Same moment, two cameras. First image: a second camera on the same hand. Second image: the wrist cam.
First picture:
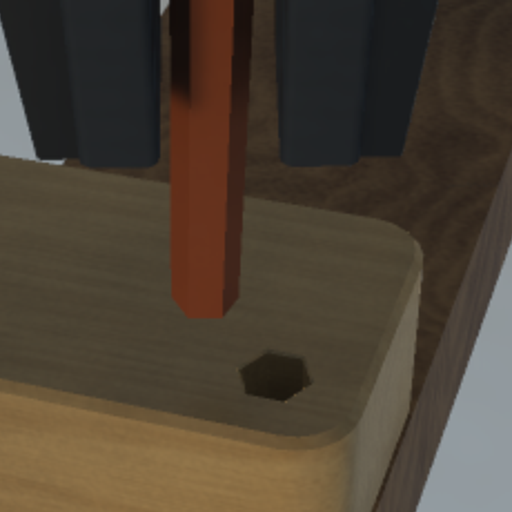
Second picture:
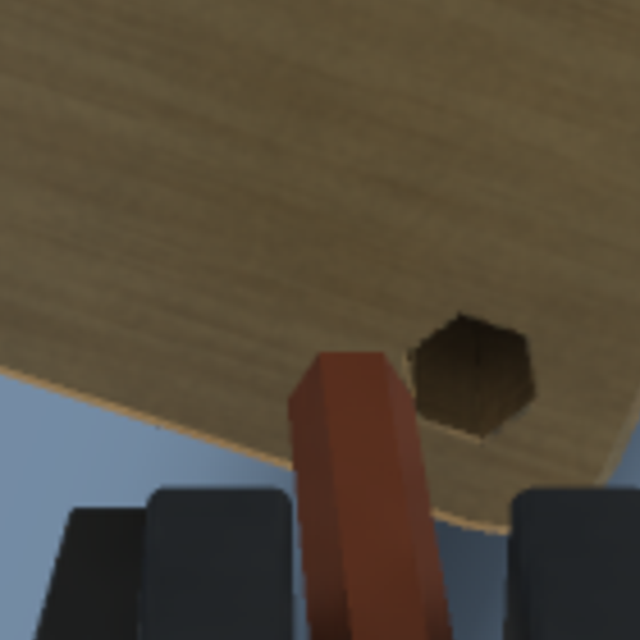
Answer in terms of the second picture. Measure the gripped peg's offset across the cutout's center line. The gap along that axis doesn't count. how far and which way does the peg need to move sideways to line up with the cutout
7 mm right
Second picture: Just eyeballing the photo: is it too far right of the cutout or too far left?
It's too far left.
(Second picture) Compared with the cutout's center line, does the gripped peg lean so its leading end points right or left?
Left
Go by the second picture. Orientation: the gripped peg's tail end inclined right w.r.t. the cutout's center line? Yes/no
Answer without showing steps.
Yes
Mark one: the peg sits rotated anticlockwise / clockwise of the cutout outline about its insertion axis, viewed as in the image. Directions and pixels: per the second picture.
anticlockwise
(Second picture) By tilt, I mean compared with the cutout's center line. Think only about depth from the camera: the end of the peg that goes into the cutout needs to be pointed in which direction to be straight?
Away from the camera
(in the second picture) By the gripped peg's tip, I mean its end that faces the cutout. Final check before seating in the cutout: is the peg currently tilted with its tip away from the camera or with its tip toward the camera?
It is tilted with its tip 5° toward the camera.
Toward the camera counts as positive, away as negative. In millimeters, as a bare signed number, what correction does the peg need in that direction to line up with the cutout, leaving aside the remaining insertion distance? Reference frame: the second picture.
-3
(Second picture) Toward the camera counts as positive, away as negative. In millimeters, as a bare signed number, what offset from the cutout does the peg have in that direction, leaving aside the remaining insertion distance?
3
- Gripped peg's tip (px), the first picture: [204, 298]
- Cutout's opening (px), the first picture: [275, 374]
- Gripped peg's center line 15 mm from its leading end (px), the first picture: [207, 173]
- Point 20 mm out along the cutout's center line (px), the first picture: [272, 207]
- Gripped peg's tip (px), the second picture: [349, 397]
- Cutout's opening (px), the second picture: [471, 378]
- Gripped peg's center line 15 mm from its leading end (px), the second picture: [368, 541]
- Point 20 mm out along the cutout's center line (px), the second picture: [483, 532]
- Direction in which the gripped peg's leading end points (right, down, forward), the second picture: [-0.03, -0.50, 0.87]
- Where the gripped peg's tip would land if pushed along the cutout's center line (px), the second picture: [351, 339]
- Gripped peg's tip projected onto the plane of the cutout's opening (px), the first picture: [209, 362]
